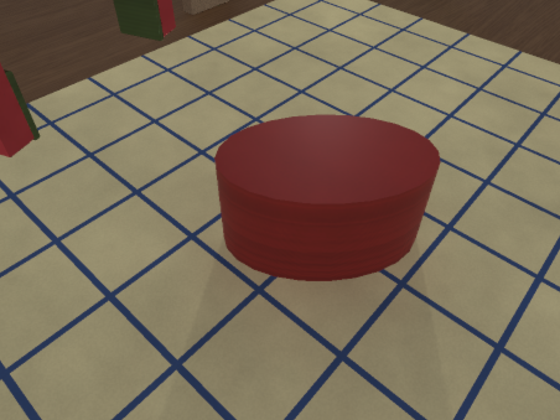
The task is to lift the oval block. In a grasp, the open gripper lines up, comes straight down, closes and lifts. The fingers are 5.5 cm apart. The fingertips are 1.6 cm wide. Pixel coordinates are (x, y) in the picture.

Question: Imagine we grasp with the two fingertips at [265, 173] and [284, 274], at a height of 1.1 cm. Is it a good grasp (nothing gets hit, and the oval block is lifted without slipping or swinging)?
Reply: Yes.
